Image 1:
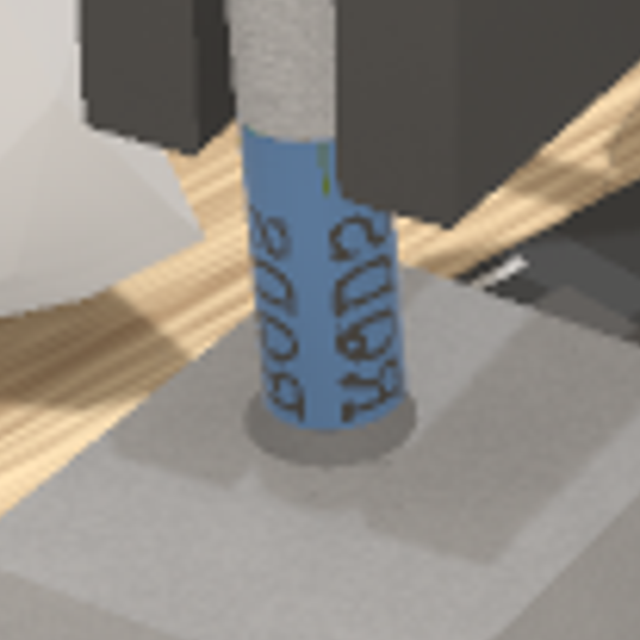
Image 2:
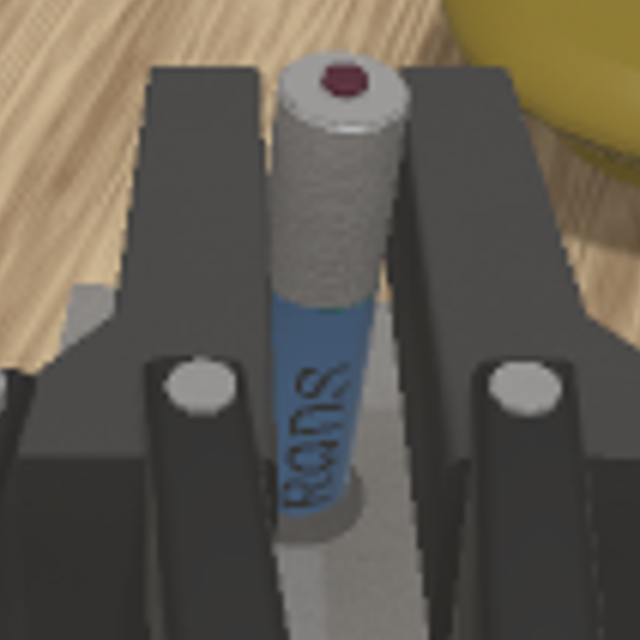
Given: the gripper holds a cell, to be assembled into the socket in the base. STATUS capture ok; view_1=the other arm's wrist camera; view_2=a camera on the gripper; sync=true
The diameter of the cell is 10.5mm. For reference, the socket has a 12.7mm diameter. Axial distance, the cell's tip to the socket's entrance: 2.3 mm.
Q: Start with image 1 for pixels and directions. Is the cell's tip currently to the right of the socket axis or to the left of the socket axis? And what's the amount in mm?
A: 0 mm
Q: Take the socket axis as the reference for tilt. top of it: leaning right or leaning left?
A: left
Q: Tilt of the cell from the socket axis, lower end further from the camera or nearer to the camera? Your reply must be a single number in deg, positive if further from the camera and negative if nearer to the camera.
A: -2
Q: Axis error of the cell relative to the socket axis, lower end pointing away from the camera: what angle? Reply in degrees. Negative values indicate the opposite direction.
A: -2
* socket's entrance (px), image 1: (331, 416)
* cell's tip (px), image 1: (335, 394)
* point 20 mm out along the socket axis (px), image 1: (326, 194)
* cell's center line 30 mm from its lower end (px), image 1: (307, 45)
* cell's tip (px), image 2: (291, 474)
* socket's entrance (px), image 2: (295, 493)
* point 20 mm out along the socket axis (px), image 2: (303, 331)
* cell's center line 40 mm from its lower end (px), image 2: (338, 127)
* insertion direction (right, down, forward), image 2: [0.00, 0.81, 0.58]
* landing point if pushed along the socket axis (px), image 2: (290, 492)
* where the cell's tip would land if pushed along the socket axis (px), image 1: (336, 419)
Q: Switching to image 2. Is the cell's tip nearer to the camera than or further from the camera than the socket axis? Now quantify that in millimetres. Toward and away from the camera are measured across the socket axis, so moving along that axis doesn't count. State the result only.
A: 0 mm
